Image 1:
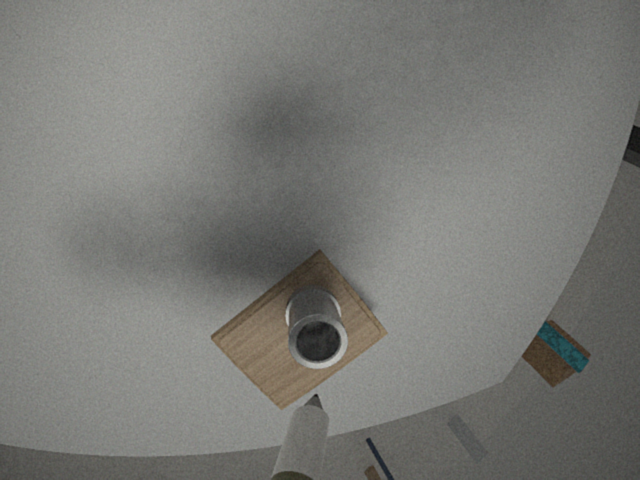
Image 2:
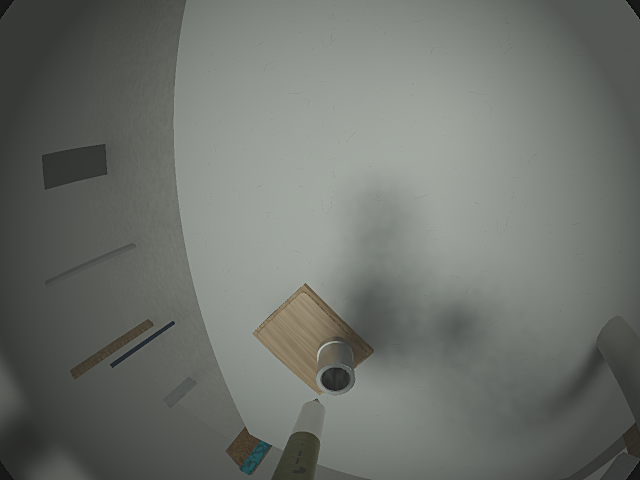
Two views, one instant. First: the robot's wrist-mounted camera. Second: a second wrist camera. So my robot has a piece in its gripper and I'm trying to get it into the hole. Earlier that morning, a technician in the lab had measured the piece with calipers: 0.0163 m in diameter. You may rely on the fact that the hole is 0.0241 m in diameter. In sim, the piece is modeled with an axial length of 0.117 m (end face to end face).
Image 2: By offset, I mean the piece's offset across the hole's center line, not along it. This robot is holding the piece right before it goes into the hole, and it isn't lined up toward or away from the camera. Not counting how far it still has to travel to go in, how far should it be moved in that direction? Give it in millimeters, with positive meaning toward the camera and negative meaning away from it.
-1.4 mm
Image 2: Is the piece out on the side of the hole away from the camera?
No
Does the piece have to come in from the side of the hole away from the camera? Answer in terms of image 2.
No
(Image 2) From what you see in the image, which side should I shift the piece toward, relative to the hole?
The right
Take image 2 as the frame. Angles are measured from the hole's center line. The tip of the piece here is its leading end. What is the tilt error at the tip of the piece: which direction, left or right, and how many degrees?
Right, 3°
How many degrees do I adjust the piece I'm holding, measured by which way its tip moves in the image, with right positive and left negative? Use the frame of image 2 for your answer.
-3°
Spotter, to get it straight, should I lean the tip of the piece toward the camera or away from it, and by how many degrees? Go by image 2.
Toward the camera, 11°
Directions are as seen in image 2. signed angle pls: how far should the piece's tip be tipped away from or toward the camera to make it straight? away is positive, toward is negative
-11°
